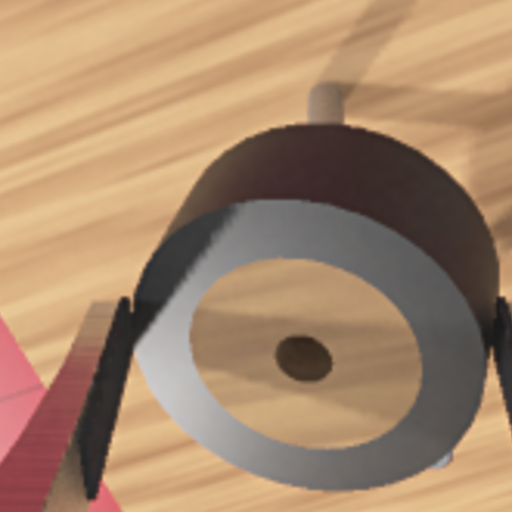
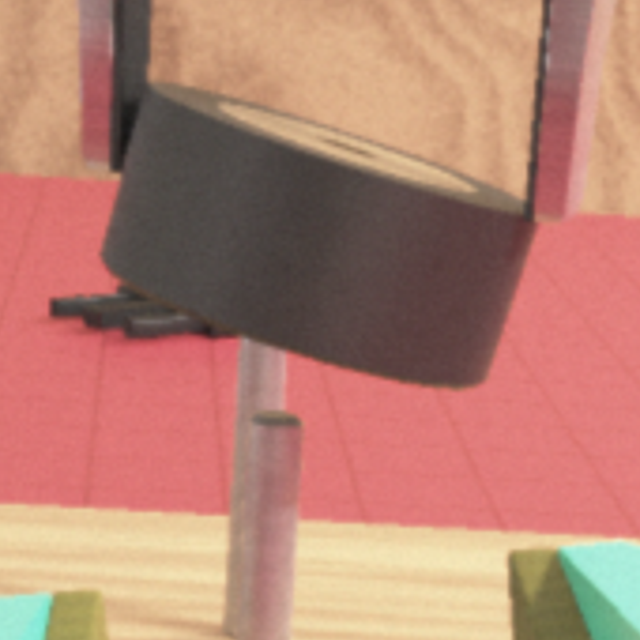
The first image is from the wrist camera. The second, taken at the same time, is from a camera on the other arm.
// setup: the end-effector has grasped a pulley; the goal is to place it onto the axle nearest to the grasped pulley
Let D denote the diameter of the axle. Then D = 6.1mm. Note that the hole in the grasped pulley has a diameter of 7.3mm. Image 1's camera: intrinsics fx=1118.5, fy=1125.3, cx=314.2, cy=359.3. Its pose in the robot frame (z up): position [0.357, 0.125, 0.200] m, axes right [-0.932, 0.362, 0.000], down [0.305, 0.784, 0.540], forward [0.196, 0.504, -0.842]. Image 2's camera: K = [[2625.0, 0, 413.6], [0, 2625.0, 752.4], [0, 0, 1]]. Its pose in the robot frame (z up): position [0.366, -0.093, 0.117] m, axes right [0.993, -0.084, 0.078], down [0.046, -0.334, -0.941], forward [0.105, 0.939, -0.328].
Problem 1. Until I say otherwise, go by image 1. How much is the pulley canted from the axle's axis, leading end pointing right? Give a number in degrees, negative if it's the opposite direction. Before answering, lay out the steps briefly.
Leading end at (335, 270)
10 mm back along its center line: (320, 313)
If it were straight, that would be at (337, 307)
The difference has a component of 17.0 px left
At about 7.77 px/mm, that's 17.0 / 7.77 = 2.2 mm
Its tail end leans asin(2.2 / 10) = 13° that way, so its leading end points right
So: 13

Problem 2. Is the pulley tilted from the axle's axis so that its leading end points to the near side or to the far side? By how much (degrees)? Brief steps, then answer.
Leading end at (335, 270)
10 mm back along its center line: (320, 313)
If it were straight, that would be at (337, 307)
The difference has a component of 6.2 px to the far side
At about 6.76 px/mm, that's 6.2 / 6.76 = 0.9 mm
Its tail end leans asin(0.9 / 10) = 5° that way, so its leading end points to the near side
So: Near side, 5°

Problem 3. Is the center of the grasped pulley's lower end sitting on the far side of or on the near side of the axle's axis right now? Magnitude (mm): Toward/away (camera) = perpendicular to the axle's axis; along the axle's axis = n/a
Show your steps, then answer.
Image 1: leading end at (335, 270), axle at (327, 198)
Image 2: leading end at (293, 322), axle at (277, 414)
Let g be the gap along the axis, d the offset away from image 1's camera, and s the offset to the right in image 1
s ≈ 0.8 mm
In image 1 it looks 9.7 mm out along the axis: 0.42 g + 0.91 d - 0.01 s = 9.7
In image 2 it looks 10.0 mm out along the axis: 0.98 g + 0.2 d + 0.06 s = 10.0
Solving: g = 8.8 mm, d = 6.6 mm
So: Far side, 6.6 mm
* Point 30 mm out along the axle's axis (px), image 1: (330, 306)
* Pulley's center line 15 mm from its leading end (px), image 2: (334, 189)
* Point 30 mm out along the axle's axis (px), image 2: (294, 131)
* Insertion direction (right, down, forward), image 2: [-0.08, 0.94, 0.33]
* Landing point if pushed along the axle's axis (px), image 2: (288, 402)
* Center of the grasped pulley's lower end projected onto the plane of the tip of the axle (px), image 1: (334, 241)

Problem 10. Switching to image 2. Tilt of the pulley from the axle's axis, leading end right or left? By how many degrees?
Left, 14°

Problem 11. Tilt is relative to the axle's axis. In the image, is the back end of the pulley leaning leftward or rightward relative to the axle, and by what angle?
Rightward, 14°
